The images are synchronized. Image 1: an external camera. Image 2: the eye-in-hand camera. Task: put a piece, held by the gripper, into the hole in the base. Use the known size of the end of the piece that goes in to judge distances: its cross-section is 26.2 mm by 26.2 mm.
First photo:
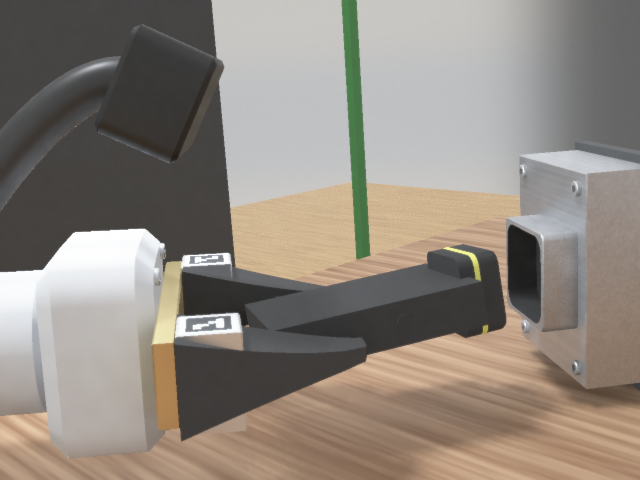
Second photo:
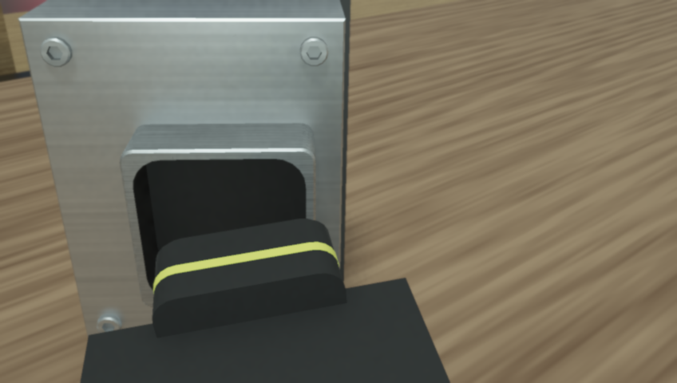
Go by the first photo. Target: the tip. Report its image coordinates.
(484, 284)
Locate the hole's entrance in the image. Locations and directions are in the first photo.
(523, 272)
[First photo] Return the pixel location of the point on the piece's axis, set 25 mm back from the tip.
(415, 301)
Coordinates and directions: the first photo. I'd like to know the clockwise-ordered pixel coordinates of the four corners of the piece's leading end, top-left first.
(463, 244), (496, 252), (508, 327), (474, 313)
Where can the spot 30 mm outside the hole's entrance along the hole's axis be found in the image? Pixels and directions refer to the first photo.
(438, 281)
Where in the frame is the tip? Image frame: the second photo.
(252, 289)
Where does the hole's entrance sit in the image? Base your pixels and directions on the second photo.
(223, 233)
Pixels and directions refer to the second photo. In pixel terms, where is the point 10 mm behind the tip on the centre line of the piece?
(257, 334)
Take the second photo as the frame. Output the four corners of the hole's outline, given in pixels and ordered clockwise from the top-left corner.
(128, 160), (305, 158), (306, 297), (150, 301)
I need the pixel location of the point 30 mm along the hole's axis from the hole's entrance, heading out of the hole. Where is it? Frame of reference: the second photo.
(203, 347)
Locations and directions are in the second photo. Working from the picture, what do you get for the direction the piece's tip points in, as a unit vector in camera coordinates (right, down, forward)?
[-0.19, -0.54, 0.82]
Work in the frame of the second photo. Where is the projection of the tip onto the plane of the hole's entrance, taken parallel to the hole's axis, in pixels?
(257, 237)
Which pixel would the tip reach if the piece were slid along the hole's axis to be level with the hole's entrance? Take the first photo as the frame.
(530, 279)
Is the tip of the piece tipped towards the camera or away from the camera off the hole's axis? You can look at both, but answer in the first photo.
away
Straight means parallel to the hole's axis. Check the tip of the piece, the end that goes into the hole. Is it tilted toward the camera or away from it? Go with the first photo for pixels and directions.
Away from it
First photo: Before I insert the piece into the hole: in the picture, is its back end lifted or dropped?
Dropped
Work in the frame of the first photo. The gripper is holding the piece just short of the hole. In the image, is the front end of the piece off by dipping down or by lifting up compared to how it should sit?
up
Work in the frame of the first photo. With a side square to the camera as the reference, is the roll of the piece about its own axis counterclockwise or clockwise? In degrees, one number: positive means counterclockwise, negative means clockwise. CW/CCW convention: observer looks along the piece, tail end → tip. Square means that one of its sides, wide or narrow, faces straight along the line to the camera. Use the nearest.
-14
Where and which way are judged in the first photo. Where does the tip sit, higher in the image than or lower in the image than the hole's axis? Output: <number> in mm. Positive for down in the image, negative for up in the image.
3
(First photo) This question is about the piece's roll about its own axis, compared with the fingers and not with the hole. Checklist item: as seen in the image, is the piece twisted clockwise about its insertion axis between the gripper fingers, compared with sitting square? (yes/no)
No
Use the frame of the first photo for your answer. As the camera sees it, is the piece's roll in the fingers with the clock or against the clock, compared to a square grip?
against the clock
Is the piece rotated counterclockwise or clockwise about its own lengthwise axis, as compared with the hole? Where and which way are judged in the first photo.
counterclockwise
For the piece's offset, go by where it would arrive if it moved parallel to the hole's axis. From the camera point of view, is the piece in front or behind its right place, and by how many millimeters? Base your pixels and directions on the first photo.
In front, 5 mm
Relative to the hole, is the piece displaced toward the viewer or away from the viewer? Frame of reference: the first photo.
Toward the viewer
